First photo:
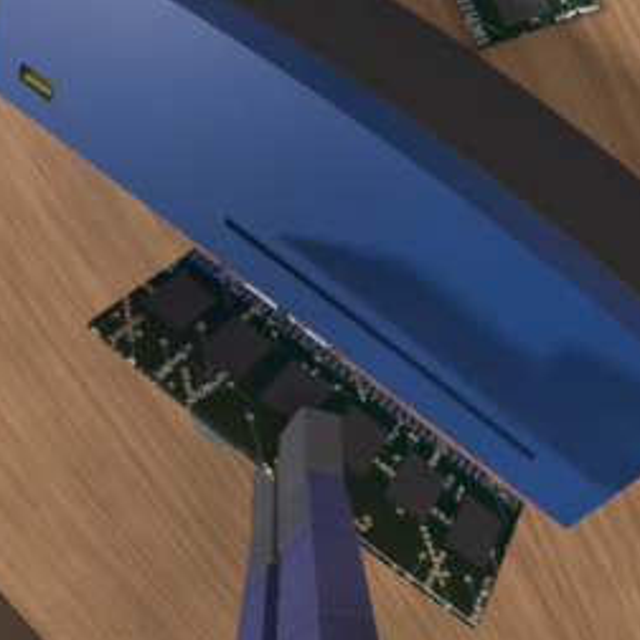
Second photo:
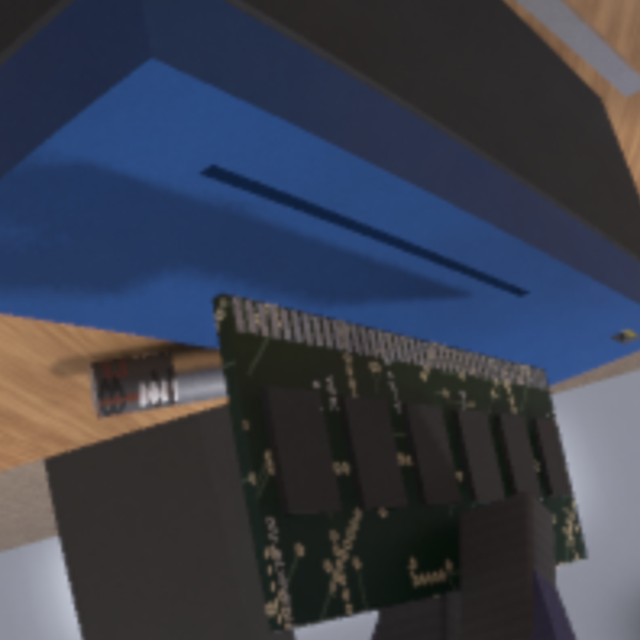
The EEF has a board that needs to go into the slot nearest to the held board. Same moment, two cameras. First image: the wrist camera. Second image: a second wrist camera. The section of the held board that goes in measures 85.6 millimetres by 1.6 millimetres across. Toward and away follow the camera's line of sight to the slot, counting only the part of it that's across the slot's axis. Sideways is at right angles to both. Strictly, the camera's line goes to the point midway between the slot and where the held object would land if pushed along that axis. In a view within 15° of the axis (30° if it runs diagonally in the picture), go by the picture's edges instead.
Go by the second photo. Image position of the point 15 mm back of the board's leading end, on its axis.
(444, 446)
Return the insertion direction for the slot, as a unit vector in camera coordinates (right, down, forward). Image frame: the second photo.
[-0.28, -0.94, 0.19]
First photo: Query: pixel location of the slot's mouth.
(380, 338)
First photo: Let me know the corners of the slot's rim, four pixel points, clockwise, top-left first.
(232, 220), (531, 451), (526, 456), (229, 227)
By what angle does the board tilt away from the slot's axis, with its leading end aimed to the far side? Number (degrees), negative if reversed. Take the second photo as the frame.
-2
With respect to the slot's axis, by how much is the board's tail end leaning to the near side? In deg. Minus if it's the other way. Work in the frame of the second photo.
-2
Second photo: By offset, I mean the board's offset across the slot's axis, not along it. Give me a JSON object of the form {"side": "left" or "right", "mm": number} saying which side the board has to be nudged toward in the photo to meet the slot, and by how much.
{"side": "right", "mm": 1.6}
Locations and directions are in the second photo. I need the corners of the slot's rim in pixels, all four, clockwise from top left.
(207, 177), (221, 167), (527, 291), (517, 295)
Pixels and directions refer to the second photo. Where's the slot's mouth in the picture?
(406, 246)
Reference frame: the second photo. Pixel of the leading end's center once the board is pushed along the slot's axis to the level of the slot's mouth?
(395, 247)
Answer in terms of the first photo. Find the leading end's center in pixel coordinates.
(359, 376)
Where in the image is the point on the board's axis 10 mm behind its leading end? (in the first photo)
(338, 402)
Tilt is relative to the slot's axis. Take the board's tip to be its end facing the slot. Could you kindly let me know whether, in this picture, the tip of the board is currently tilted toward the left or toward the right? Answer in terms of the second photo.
The tip is tilted toward the right.
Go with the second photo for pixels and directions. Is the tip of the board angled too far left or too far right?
Too far right
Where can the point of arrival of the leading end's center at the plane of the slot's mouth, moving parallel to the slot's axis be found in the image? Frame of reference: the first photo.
(388, 339)
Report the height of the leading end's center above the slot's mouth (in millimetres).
14.8
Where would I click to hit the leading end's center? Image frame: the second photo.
(422, 341)
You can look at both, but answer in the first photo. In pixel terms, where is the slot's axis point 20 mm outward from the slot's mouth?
(340, 390)
